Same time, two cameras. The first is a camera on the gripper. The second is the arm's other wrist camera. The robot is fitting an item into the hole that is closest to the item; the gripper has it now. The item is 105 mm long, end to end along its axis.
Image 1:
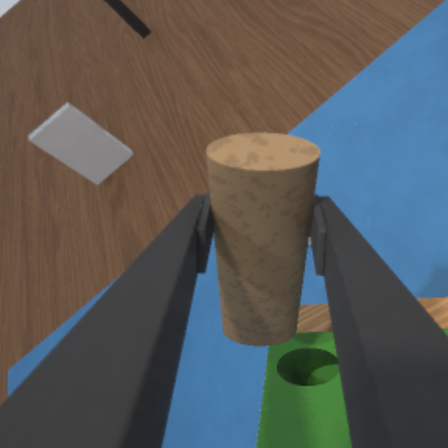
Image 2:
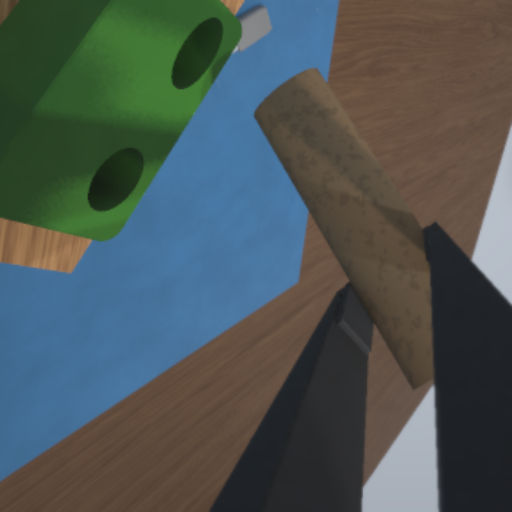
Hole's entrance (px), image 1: (307, 366)
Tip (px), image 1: (259, 329)
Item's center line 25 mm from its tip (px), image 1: (260, 299)
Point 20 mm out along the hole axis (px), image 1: (284, 354)
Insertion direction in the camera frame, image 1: [0.51, 0.58, 0.63]
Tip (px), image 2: (286, 93)
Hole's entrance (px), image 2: (198, 53)
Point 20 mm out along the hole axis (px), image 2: (235, 66)
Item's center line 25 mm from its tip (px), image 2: (320, 148)
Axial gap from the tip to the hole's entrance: 43.6 mm
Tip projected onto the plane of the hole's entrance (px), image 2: (200, 61)
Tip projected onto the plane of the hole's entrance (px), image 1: (311, 358)
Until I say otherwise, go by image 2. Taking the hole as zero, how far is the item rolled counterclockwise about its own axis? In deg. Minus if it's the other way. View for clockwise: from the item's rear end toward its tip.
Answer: +10
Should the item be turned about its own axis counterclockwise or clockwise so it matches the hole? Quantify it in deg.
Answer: Clockwise, 10°
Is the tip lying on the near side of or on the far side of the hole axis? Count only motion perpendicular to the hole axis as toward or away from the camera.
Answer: Far side
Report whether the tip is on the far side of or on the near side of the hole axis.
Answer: Far side
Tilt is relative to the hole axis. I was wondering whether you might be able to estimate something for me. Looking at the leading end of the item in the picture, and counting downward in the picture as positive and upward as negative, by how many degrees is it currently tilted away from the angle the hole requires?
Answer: -33°
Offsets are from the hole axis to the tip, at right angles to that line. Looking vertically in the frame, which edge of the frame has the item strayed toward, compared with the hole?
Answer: The bottom edge
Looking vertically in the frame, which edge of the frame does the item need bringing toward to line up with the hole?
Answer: The top edge
